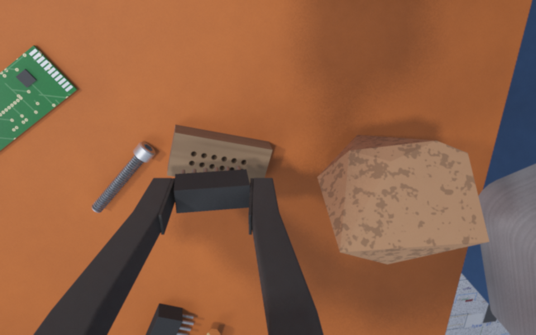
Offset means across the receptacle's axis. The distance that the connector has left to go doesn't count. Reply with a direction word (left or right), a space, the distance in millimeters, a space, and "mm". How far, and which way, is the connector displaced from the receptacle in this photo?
left 4.2 mm
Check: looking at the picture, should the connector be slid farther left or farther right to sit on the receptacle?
Farther right
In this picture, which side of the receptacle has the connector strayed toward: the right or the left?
It has strayed toward the left.
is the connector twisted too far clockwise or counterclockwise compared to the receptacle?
counterclockwise
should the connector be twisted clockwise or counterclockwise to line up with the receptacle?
clockwise
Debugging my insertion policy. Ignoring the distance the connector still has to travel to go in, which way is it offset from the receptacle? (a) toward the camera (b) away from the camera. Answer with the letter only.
a
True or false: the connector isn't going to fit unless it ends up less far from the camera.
False
